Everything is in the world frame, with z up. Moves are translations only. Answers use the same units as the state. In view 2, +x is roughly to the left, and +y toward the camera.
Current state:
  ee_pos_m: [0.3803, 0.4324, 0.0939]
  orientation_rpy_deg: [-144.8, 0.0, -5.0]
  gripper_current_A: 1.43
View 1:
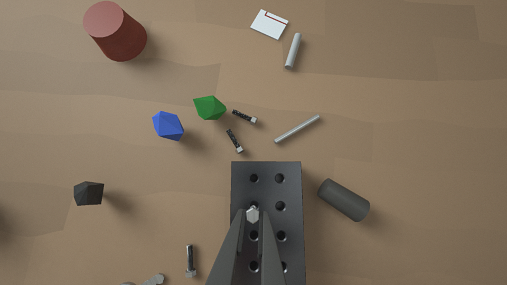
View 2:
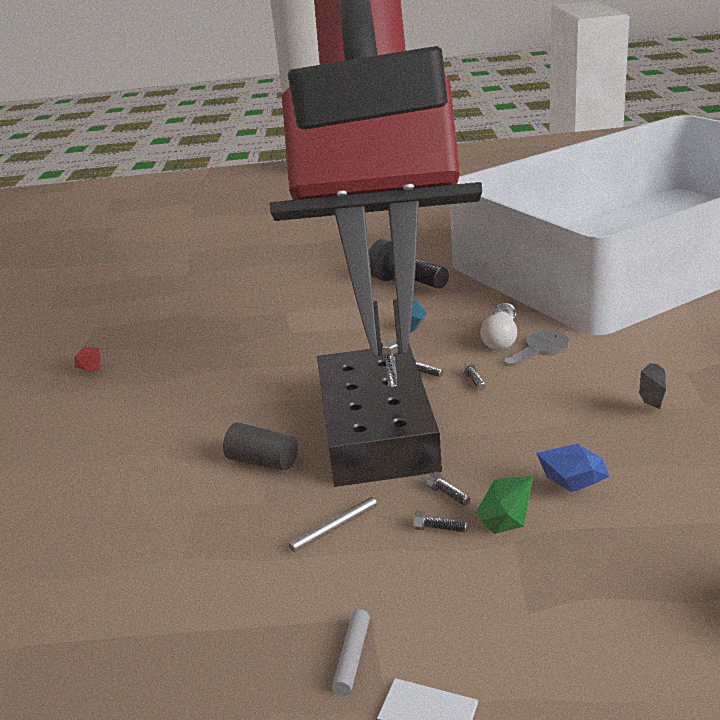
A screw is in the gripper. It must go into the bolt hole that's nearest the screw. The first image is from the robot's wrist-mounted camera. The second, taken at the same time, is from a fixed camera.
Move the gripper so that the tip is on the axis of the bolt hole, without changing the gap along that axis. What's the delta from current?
[0.0003, 0.0004, 0.0000]
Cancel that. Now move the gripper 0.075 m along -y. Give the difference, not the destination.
[0.0000, -0.0750, 0.0000]
